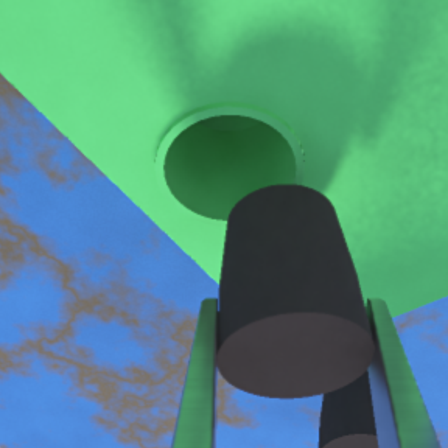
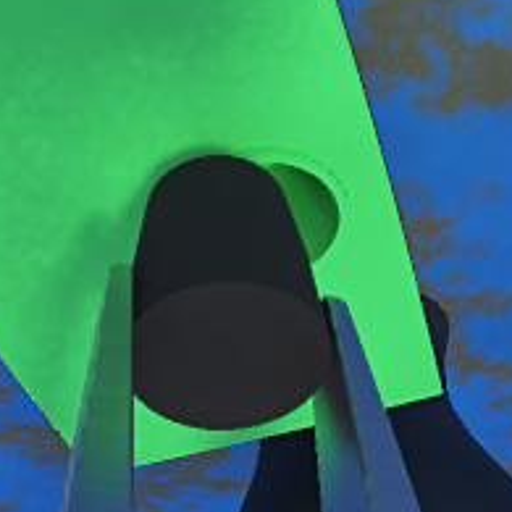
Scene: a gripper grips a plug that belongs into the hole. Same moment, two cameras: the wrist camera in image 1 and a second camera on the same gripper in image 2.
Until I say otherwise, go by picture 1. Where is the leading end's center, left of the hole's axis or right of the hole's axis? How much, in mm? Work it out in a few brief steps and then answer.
Leading end at [281, 224], hole at [229, 171]
Gap along the axis ≈ 8.9 mm
Pushed straight in, it lands at [279, 198]
Its miss has a component of 48.3 px right
Scale that way ≈ 4.44 px/mm
Offset = 48.3 / 4.44 = 10.9 mm
Final answer: 10.9 mm right
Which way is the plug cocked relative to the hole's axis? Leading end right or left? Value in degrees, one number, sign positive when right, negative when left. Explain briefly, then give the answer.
Leading end at [281, 224]
30 mm back along its center line: [293, 336]
If it were straight, that would be at [290, 330]
The difference has a component of 2.9 px right
At about 5.12 px/mm, that's 2.9 / 5.12 = 0.6 mm
Its tail end leans asin(0.6 / 30) = 1° that way, so its leading end points left
Final answer: -1
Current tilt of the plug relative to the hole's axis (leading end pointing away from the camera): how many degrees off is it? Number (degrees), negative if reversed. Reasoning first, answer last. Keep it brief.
Leading end at [281, 224]
30 mm back along its center line: [293, 336]
If it were straight, that would be at [290, 330]
The difference has a component of 6.3 px farther from the camera
At about 3.18 px/mm, that's 6.3 / 3.18 = 2.0 mm
Its tail end leans asin(2.0 / 30) = 4° that way, so its leading end points closer to the camera
Final answer: -4
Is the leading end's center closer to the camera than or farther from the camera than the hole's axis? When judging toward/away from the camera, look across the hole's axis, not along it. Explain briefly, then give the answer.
Picture 1: leading end at [281, 224], hole at [229, 171]
Picture 2: leading end at [216, 214], hole at [262, 224]
Let g be the gap along the axis, d the offset away from picture 1's camera, and s the offset to the right in picture 1
s ≈ 10.9 mm
In picture 1 it looks 11.7 mm out along the axis: 0.62 g + 0.78 d - 0.04 s = 11.7
In picture 2 it looks -2.7 mm out along the axis: 0.66 g - 0.71 d - 0.24 s = -2.7
Solving: g = 9.0 mm, d = 8.4 mm
Final answer: Farther
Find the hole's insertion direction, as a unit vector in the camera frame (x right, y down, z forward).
[-0.01, -0.77, 0.64]
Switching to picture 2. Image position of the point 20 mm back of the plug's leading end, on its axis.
[222, 291]
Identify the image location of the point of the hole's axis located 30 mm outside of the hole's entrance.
[276, 345]
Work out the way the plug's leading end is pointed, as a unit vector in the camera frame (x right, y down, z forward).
[0.01, -0.67, 0.74]
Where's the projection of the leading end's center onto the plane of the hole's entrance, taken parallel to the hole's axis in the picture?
[214, 182]
